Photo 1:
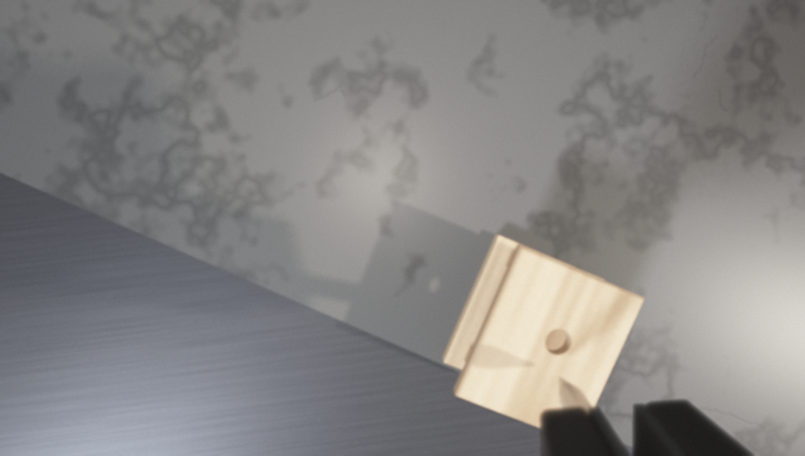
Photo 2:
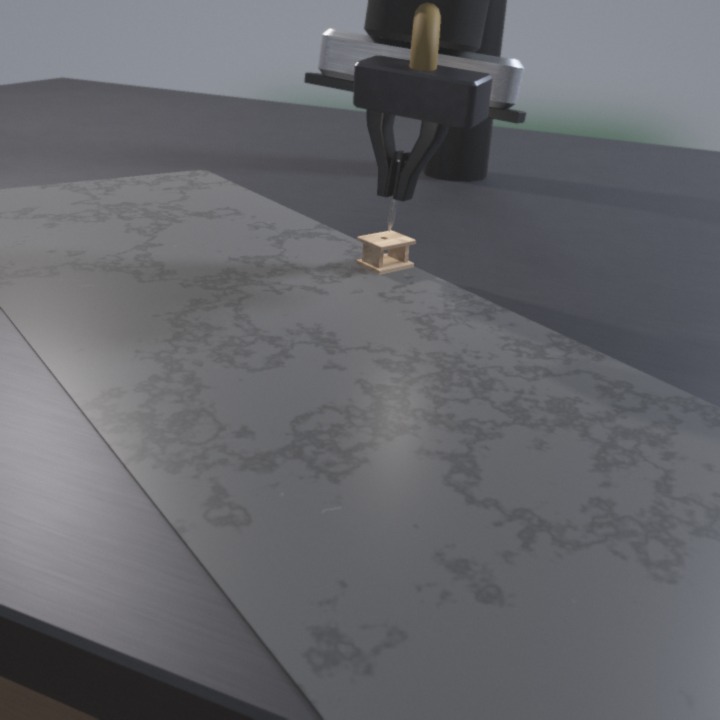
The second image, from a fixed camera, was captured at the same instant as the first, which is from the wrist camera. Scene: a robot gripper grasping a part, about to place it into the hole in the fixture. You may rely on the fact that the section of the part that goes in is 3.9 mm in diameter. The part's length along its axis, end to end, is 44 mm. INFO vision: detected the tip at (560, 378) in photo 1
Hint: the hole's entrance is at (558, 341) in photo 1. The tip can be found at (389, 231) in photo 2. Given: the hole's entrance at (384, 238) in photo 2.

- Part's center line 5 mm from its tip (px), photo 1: (570, 395)
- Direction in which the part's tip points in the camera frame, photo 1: [0.01, -0.21, 0.98]
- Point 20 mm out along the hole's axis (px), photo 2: (386, 206)
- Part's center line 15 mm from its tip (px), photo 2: (393, 207)
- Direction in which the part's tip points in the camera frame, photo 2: [-0.16, 0.92, 0.36]
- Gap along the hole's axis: 3.1 mm
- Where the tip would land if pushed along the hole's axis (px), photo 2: (388, 236)
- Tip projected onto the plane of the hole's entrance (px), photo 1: (553, 370)

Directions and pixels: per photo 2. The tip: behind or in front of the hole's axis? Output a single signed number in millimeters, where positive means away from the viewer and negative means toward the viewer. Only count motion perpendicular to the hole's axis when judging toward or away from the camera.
4.2

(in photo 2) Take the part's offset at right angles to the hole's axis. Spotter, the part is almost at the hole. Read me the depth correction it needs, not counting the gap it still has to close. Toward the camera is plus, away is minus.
+4.2 mm

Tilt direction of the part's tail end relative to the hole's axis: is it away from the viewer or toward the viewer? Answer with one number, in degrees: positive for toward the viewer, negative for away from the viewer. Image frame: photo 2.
-4

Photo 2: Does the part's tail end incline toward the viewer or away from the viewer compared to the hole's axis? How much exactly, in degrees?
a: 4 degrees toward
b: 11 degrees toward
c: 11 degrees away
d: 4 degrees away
d

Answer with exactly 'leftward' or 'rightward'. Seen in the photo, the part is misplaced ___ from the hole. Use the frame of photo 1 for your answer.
leftward

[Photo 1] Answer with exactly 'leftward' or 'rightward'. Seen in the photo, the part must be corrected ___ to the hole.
rightward
